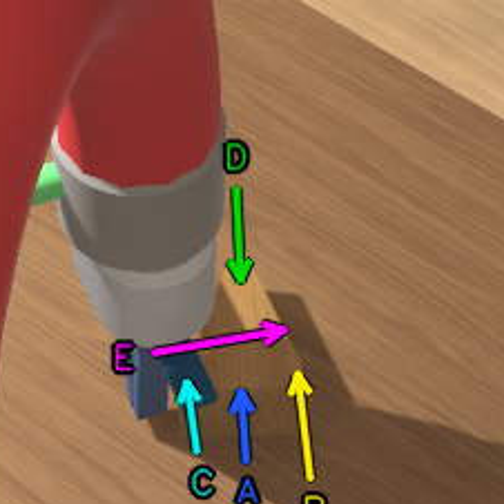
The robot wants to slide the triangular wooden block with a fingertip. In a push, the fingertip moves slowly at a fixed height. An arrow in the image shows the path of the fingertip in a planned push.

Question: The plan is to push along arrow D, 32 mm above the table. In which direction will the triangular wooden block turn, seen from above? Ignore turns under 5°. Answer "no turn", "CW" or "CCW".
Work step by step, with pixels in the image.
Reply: The push goes from (236, 189) to (240, 280).
In the image, it goes mostly down.
The center of mass is at (241, 360). Projected to the push's height, it's at (242, 346).
The push's line passes through the center of mass.
Pushing down, through the center of mass, slides it with almost no turn.
Answer: no turn
